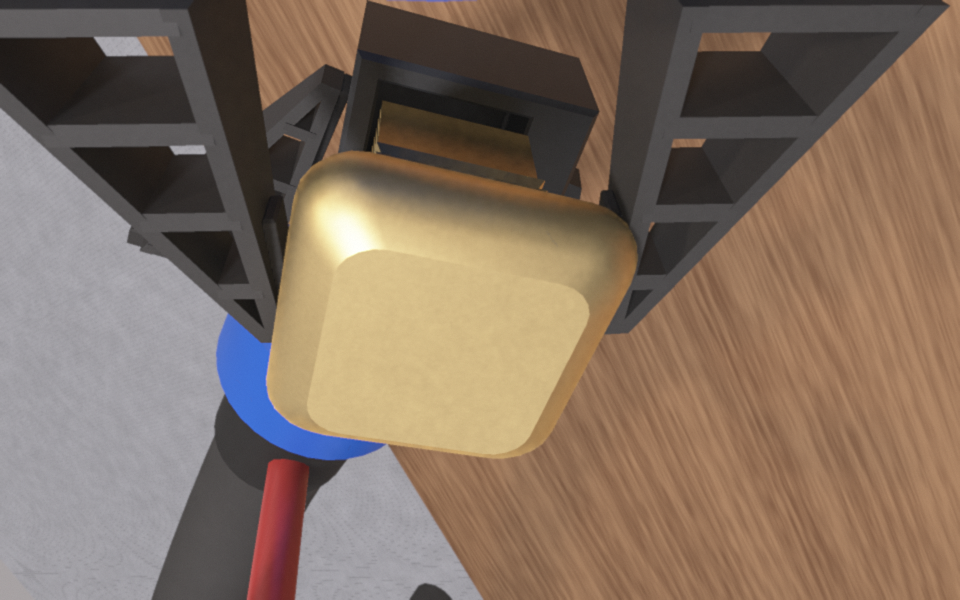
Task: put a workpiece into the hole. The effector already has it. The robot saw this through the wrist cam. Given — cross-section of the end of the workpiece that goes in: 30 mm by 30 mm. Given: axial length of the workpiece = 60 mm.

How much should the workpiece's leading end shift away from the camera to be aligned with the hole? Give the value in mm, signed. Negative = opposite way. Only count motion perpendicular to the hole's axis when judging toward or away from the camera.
-1

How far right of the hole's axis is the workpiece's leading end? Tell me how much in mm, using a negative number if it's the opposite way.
0

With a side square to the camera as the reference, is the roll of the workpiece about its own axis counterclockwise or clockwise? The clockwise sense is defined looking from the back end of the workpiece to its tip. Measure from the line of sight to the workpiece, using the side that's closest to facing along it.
Clockwise

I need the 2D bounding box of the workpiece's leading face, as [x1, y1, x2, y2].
[370, 104, 510, 227]

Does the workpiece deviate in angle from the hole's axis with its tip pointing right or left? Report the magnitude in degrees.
0.1 degrees left

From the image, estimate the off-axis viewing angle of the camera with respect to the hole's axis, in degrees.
30.2

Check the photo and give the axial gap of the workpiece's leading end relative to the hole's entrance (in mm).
0

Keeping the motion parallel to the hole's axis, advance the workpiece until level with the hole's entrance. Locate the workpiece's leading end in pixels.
[438, 169]

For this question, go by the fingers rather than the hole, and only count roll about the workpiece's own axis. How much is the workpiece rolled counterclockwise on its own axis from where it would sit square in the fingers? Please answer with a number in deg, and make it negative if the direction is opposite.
-15.5

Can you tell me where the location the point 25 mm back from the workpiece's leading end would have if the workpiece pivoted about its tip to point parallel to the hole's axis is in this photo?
[439, 237]

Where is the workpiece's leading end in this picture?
[438, 169]

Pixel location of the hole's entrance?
[438, 167]

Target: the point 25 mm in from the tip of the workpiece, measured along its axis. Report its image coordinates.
[439, 236]

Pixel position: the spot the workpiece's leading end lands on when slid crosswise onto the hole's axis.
[438, 167]

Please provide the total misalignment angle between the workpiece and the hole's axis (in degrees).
0.4
